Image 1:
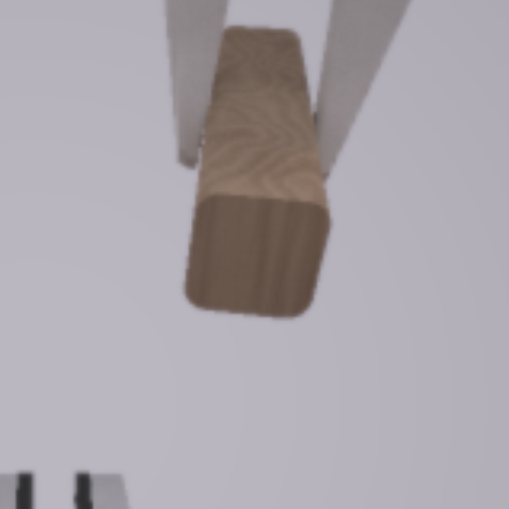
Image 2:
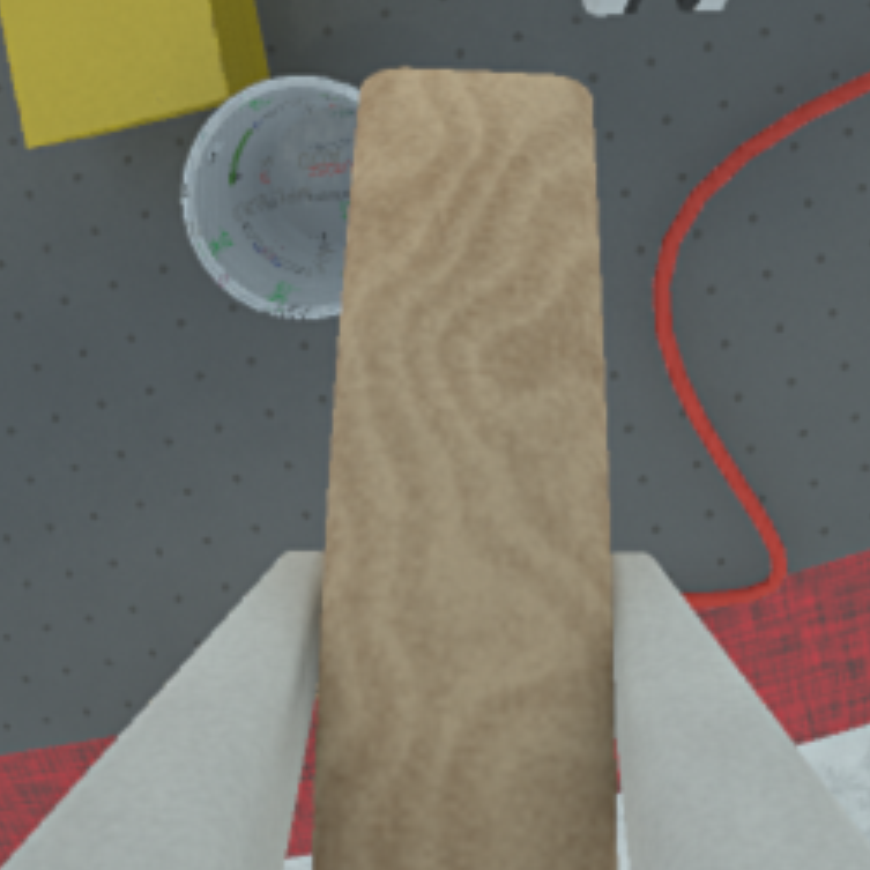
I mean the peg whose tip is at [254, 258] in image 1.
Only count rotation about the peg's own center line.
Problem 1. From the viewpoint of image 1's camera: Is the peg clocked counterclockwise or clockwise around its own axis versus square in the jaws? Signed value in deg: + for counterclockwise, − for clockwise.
4.6

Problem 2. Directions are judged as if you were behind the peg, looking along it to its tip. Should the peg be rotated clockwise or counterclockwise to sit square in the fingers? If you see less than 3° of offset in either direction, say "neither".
Counterclockwise
